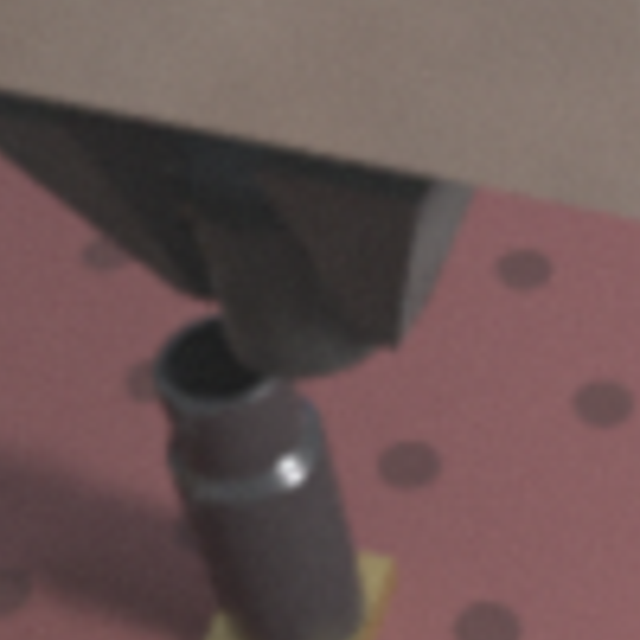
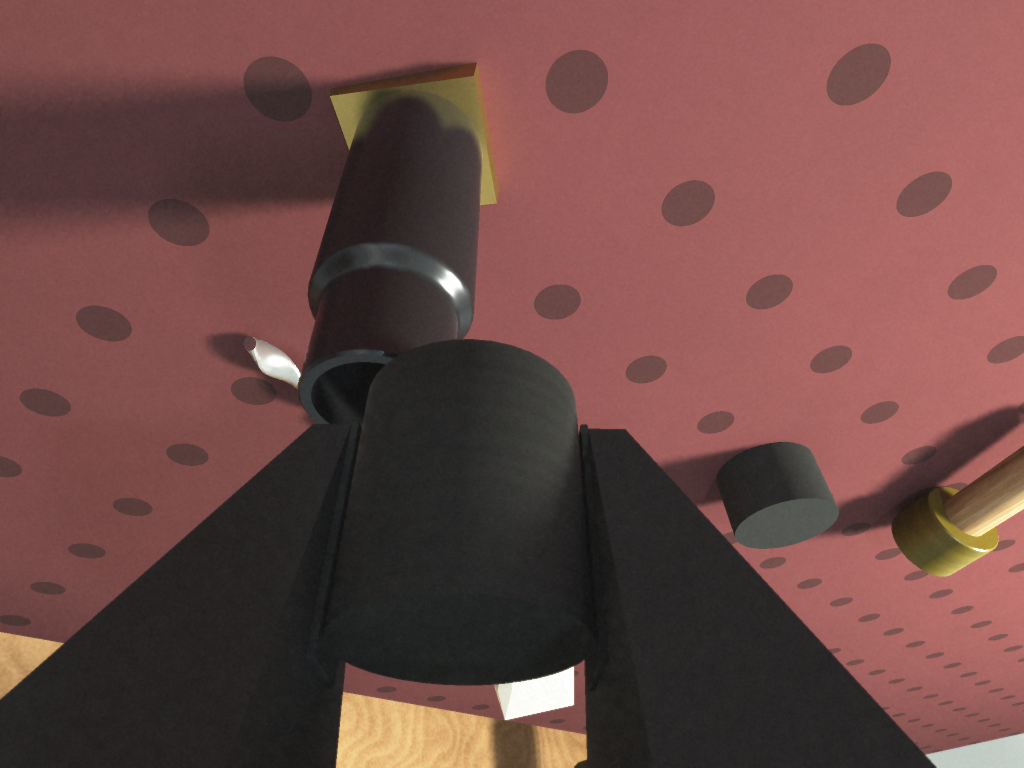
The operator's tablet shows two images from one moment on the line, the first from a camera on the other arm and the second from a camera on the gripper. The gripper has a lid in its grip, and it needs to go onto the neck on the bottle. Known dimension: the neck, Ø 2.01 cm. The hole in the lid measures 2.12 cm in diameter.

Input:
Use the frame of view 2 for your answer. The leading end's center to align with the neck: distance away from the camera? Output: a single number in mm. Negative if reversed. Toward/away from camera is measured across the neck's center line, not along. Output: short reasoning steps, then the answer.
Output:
View 2: leading end at [472, 409], neck at [375, 403]
View 1: leading end at [312, 317], neck at [218, 358]
Let g be the gap along the axis, d the offset away from view 2's camera, and s the offset to the right in view 2
s ≈ 12.0 mm
In view 2 it looks -1.2 mm out along the axis: 0.79 g + 0.61 d - 0.05 s = -1.2
In view 1 it looks 1.5 mm out along the axis: 0.72 g - 0.44 d - 0.54 s = 1.5
Solving: g = 5.9 mm, d = -8.6 mm
So: 8.6
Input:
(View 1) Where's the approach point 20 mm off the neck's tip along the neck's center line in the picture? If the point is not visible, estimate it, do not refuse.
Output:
[187, 257]
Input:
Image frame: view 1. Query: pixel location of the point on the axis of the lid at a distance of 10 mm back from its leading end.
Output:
[300, 266]
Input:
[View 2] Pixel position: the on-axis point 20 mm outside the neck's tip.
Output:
[350, 543]
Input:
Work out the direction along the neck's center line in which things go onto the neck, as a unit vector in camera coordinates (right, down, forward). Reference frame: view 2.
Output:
[0.00, -0.76, 0.65]
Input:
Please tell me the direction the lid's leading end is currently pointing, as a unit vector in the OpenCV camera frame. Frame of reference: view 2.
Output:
[0.00, -0.76, 0.65]
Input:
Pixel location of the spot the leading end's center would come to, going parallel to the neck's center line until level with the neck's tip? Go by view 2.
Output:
[474, 371]
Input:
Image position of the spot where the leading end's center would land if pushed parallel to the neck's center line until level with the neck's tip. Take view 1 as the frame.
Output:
[319, 346]
